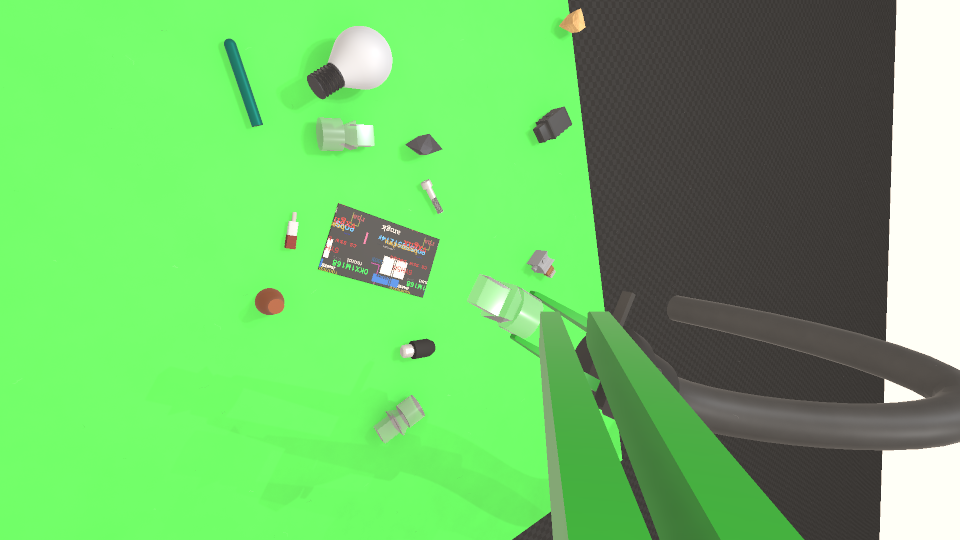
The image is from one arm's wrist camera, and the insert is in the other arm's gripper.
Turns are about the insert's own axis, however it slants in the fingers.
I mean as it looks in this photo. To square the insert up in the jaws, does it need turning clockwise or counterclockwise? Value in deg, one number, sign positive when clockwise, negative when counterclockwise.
-1
